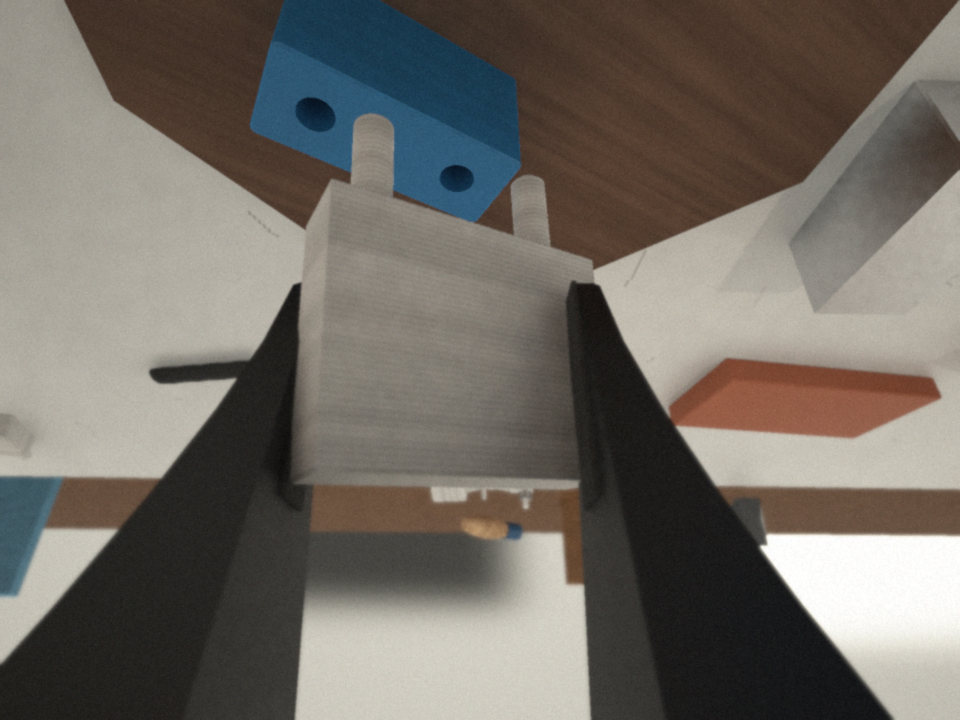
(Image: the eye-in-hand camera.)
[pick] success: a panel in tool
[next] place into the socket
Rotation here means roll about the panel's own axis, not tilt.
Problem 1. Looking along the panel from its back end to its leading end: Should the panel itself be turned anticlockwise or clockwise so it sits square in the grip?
anticlockwise
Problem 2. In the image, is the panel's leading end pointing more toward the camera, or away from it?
away
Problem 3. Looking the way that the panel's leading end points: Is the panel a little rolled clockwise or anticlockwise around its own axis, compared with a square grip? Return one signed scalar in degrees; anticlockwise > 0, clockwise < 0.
-31
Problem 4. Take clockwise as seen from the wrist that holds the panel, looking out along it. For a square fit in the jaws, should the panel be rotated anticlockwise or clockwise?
anticlockwise
